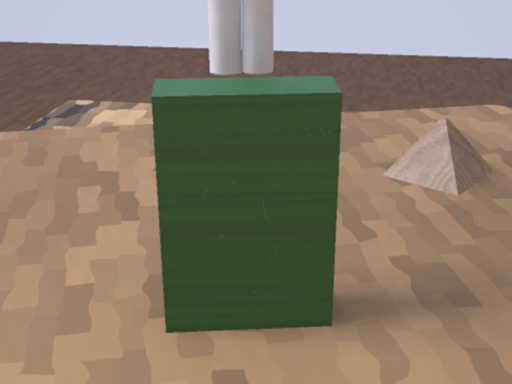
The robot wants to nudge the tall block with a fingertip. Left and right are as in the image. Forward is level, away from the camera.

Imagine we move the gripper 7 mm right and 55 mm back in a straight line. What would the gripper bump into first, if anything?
The tall block
